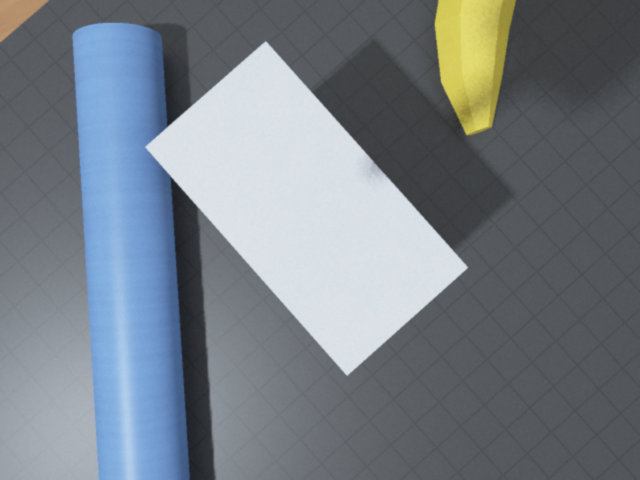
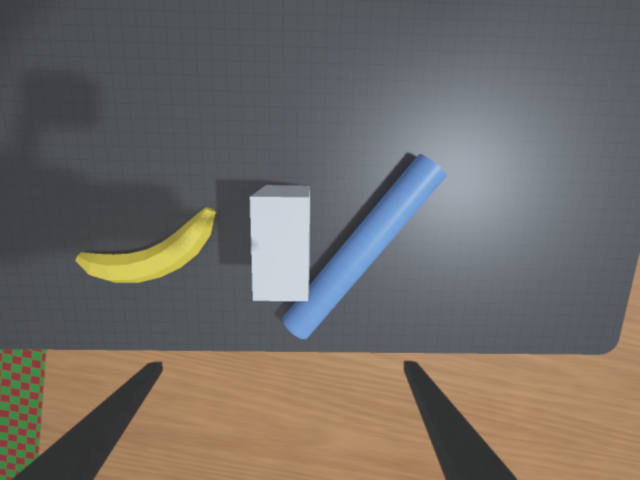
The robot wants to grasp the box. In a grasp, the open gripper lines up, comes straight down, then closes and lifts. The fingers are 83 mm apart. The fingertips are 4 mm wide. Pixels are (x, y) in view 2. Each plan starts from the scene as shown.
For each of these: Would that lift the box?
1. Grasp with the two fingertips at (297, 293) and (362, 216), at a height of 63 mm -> No
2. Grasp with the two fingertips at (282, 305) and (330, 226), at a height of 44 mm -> No
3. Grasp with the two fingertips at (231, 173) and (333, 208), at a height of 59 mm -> No
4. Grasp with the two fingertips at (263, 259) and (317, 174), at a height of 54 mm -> No
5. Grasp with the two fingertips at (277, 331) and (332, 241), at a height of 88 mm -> No
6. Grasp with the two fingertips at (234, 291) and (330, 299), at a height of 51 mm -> No
